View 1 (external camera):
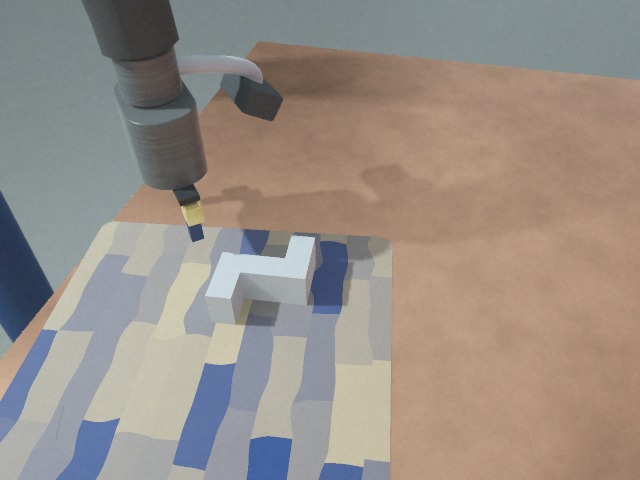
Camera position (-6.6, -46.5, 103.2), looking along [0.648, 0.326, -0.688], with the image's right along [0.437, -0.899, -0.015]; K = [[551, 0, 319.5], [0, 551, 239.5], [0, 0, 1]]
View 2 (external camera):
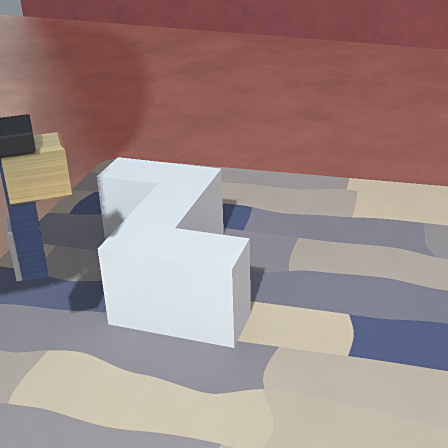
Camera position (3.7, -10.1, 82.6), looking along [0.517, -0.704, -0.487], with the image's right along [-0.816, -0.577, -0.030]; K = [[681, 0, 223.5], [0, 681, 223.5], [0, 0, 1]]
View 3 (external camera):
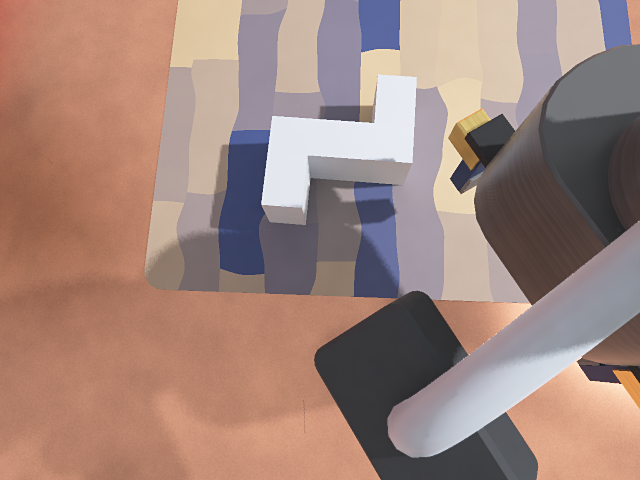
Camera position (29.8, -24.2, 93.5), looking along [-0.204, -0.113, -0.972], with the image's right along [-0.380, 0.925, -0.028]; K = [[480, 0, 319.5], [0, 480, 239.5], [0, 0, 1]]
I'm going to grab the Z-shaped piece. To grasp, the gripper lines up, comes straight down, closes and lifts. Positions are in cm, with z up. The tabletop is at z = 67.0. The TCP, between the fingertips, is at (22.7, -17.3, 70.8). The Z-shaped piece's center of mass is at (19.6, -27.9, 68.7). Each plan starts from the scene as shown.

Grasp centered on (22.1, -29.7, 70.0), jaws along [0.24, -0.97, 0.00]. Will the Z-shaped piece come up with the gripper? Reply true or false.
true

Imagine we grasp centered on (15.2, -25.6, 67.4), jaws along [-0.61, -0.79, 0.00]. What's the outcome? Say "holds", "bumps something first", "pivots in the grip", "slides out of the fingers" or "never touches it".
slides out of the fingers

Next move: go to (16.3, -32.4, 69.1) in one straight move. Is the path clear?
No
